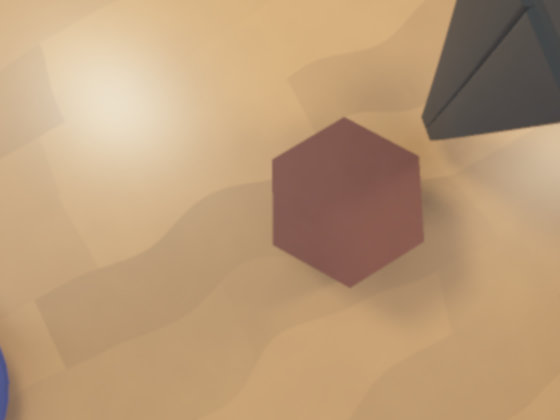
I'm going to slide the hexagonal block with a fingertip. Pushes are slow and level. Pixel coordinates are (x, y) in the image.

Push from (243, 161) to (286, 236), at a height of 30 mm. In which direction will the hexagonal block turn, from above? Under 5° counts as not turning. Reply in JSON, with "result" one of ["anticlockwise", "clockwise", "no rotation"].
{"result": "anticlockwise"}
